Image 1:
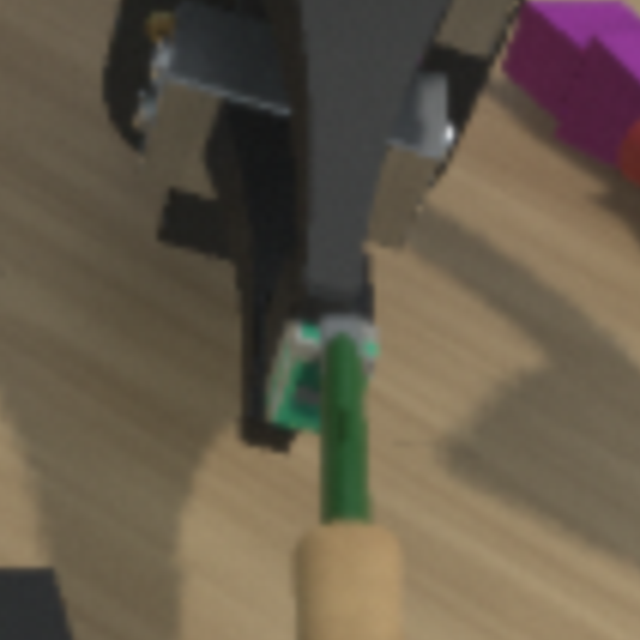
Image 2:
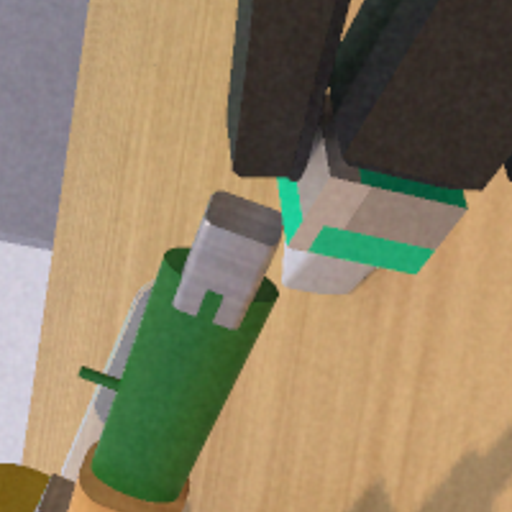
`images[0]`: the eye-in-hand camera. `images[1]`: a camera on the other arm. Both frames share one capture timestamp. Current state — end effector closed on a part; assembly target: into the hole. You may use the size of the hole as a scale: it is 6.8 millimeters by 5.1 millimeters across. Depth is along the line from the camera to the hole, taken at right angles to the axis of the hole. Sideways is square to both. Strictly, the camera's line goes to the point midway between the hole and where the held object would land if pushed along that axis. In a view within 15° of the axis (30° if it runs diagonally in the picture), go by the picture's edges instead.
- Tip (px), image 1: (341, 340)
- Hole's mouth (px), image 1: (321, 391)
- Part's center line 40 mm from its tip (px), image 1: (348, 621)
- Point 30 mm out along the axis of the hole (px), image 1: (326, 568)
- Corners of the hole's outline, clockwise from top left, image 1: (306, 356), (356, 369), (335, 425), (286, 412)
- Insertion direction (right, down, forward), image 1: [-0.03, -0.55, 0.83]
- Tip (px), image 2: (245, 217)
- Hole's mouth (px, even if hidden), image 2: (341, 222)
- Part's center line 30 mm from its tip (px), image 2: (145, 455)
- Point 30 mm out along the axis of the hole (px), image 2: (191, 450)
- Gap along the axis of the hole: 1.6 mm
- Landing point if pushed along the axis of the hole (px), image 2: (255, 200)
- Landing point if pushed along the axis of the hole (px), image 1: (340, 332)
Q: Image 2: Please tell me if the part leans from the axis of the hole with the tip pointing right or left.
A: Left
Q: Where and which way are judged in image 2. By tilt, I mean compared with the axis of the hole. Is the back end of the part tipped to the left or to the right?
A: right
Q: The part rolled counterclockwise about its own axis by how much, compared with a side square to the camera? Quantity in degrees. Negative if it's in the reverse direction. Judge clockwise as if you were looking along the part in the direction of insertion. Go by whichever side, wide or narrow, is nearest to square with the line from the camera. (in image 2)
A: -3
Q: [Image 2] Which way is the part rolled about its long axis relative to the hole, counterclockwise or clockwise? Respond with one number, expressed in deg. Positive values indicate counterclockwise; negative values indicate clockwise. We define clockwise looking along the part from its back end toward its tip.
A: +18
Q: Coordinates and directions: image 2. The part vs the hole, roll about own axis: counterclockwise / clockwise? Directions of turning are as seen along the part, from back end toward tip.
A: Counterclockwise
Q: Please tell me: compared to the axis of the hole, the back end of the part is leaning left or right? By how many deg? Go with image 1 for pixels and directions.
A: Left, 1 degree
